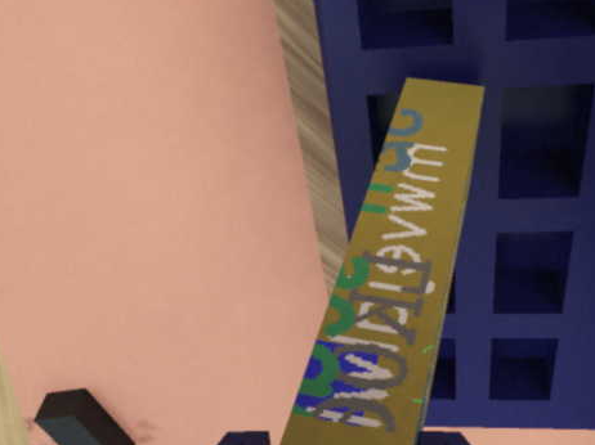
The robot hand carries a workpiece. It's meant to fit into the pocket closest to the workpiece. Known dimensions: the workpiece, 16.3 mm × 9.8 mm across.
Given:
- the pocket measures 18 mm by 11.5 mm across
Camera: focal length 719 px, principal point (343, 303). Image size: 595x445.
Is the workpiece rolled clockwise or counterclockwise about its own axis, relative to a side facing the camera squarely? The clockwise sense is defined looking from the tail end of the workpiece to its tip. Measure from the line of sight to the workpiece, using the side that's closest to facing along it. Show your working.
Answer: Across its tip, its midline runs from (406, 131) to (473, 140)
Square to the camera, that would run from (407, 128) to (472, 143)
So it's rolled about 7° counterclockwise
Final answer: counterclockwise

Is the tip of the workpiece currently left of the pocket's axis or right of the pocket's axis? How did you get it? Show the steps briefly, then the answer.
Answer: Tip at (439, 135), pocket at (412, 150)
Gap along the axis ≈ 2.3 mm
Pushed straight in, it lands at (439, 126)
Its miss has a component of 26.3 px right
Scale that way ≈ 7.25 px/mm
Offset = 26.3 / 7.25 = 3.6 mm
Final answer: right

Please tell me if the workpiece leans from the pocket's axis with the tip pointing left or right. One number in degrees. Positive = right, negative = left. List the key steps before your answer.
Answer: Tip at (439, 135)
30 mm back along its center line: (399, 291)
If it were straight, that would be at (437, 292)
The difference has a component of 37.3 px left
At about 9.5 px/mm, that's 37.3 / 9.5 = 3.9 mm
Its tail end leans asin(3.9 / 30) = 7° that way, so its tip points right
Final answer: +7

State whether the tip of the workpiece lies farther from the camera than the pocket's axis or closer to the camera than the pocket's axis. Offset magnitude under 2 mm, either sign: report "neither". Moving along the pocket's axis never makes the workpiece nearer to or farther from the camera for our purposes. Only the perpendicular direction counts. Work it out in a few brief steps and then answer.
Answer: Tip at (439, 135), pocket at (412, 150)
Gap along the axis ≈ 2.3 mm
Pushed straight in, it lands at (439, 126)
Its miss has a component of 24.6 px closer to the camera
Scale that way ≈ 6.22 px/mm
Offset = 24.6 / 6.22 = 4.0 mm
Final answer: closer

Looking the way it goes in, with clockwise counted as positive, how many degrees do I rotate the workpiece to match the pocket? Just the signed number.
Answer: -7
